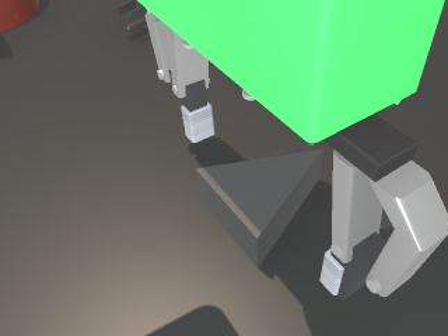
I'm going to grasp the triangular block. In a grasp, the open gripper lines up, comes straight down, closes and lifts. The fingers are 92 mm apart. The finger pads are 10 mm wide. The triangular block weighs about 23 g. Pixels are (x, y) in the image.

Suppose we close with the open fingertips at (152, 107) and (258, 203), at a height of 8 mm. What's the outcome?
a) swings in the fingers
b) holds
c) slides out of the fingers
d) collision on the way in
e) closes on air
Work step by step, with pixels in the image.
Way in: a finger hits the triangular block at (262, 201).
Answer: d
